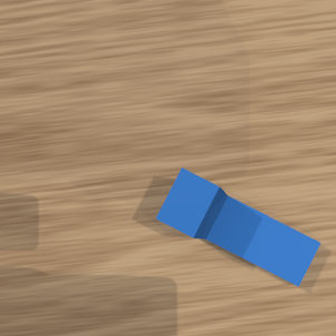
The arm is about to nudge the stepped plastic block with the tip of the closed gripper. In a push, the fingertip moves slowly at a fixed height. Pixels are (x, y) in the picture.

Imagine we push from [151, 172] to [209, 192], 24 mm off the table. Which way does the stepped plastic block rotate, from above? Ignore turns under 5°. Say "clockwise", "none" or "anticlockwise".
clockwise

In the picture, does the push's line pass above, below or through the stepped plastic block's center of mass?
Above it

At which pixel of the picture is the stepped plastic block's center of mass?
[227, 222]

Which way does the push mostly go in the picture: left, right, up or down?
right
